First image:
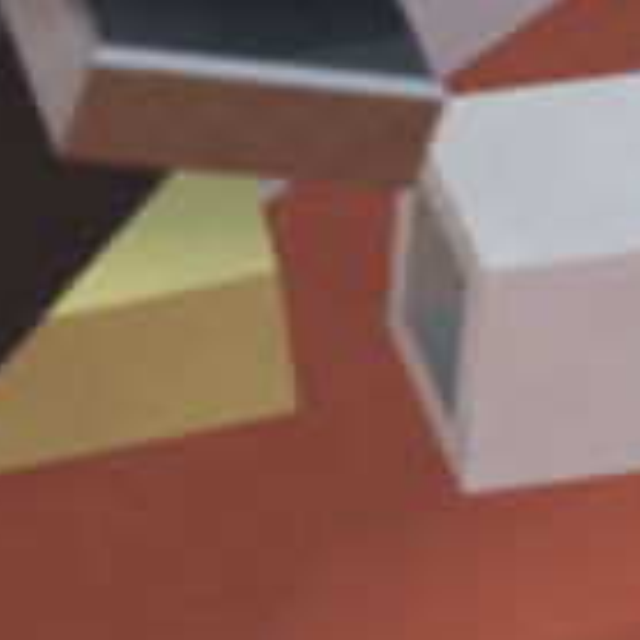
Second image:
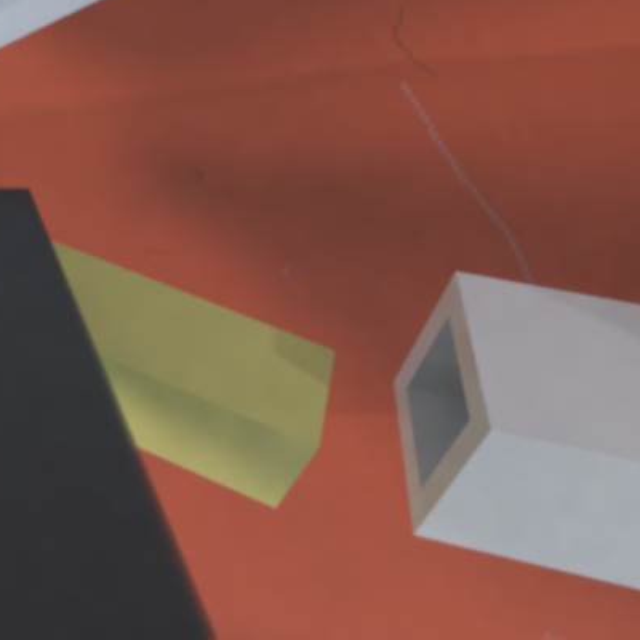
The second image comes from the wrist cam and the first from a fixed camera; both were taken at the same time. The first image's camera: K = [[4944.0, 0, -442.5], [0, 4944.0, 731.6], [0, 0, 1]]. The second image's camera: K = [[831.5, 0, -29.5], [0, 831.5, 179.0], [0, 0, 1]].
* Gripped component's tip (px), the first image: (272, 284)
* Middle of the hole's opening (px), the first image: (434, 298)
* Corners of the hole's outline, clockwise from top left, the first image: (415, 168), (467, 280), (453, 427), (402, 315)
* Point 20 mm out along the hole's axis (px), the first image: (106, 340)
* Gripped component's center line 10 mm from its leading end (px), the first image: (104, 319)
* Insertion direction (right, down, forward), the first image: [0.99, -0.13, 0.08]
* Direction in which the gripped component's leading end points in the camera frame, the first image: [0.98, -0.19, -0.10]
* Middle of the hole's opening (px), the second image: (434, 402)
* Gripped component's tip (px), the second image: (305, 429)
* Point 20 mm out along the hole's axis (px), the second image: (206, 353)
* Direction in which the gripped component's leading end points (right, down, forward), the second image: [0.90, 0.34, -0.26]
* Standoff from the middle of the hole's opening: 10.7 mm
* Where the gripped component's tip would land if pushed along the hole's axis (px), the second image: (432, 458)
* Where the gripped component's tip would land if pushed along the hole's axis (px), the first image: (450, 261)
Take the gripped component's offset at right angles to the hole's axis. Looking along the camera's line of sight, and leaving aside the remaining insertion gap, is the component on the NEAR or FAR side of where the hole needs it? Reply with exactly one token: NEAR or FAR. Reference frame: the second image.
NEAR
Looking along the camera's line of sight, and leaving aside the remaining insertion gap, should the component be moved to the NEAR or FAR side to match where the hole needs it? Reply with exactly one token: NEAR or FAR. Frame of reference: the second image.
FAR
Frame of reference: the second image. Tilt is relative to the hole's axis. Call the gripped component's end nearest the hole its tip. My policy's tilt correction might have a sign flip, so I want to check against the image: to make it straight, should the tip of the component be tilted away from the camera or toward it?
The tip should be tilted away from the camera.
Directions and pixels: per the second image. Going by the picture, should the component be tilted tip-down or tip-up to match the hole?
tip-up
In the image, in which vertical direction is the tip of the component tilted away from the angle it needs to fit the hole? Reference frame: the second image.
Down
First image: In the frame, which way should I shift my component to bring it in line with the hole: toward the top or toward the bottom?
bottom
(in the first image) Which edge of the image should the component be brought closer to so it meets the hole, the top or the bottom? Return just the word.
bottom
